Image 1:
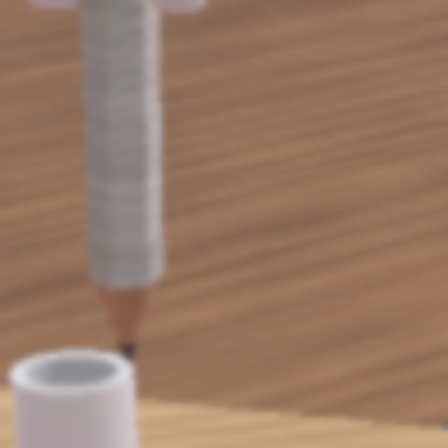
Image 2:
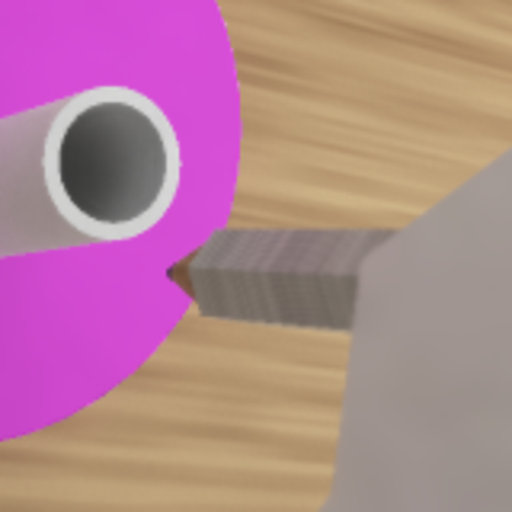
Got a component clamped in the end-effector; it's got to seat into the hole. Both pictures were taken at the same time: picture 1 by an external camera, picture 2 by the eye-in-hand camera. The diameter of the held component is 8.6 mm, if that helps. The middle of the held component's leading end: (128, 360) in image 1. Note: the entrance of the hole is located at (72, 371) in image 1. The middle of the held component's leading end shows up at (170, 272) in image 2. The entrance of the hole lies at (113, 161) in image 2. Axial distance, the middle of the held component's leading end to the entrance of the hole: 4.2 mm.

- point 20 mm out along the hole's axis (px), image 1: (62, 211)
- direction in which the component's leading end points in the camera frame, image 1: [-0.04, 0.90, 0.44]
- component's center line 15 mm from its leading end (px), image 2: (256, 277)
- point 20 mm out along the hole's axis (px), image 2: (221, 136)
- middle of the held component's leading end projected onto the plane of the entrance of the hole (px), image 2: (148, 274)
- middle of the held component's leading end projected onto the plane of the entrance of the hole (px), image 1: (129, 394)
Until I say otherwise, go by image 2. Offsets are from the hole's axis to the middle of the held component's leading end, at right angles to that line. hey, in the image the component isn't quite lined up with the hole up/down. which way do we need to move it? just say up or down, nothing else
up
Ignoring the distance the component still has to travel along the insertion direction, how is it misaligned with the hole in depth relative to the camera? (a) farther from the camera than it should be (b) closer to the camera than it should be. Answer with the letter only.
a
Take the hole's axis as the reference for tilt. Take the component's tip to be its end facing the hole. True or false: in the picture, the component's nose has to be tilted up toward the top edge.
False
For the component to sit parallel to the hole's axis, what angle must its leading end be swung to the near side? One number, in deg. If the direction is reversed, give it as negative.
1
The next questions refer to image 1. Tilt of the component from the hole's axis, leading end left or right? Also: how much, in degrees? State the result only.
left, 1°
